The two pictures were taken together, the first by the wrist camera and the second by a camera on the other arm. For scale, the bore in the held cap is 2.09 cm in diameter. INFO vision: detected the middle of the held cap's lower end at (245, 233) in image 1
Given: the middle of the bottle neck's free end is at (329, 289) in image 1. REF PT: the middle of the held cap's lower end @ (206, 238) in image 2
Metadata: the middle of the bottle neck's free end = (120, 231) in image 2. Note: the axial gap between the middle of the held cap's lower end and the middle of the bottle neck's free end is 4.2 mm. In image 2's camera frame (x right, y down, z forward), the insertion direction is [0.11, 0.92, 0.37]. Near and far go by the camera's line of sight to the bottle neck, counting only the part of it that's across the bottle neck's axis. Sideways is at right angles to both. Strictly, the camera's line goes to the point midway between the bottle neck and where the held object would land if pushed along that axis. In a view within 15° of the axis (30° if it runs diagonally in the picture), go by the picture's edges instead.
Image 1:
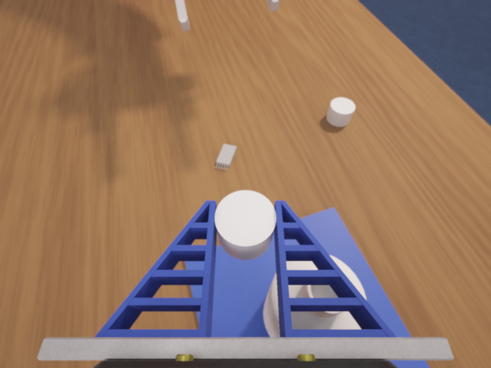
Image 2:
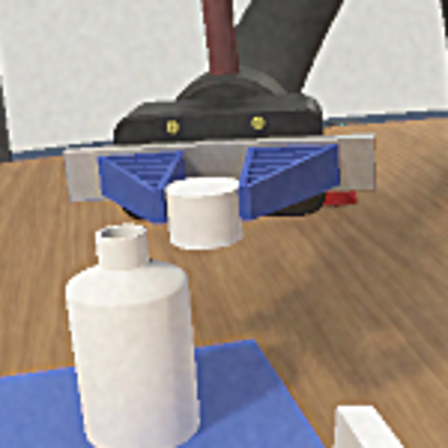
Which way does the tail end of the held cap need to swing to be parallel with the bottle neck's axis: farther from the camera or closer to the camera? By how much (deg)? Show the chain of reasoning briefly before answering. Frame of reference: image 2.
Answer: If it were straight, the held cap would be seen about 72° from end-on
It's seen about 72° from end-on
Its tail end leans 72 - 72 = 0°
So: 0°
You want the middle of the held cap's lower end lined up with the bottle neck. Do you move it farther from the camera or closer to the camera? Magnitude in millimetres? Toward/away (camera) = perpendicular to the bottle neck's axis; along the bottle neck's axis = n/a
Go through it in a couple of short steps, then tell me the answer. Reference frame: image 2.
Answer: Image 2: leading end at (206, 238), bottle neck at (120, 231)
Image 1: leading end at (245, 233), bottle neck at (329, 289)
Let g be the gap along the axis, d the offset away from image 2's camera, and s the offset to the right in image 2
s ≈ 31.2 mm
In image 2 it looks -5.5 mm out along the axis: 0.96 g + 0.29 d - 0.01 s = -5.5
In image 1 it looks -40.7 mm across the axis (down is positive): 0.93 d - 0.37 s = -40.7
Solving: g = 4.1 mm, d = -31.4 mm
So: 31.4 mm farther
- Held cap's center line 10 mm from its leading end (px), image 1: (245, 224)
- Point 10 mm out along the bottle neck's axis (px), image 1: (335, 284)
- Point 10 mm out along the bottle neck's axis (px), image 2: (117, 206)
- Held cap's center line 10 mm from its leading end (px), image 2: (204, 210)
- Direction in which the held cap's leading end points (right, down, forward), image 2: [0.11, 0.92, 0.37]
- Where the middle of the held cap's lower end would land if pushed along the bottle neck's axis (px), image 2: (207, 249)
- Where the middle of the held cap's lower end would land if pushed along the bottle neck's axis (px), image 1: (245, 236)
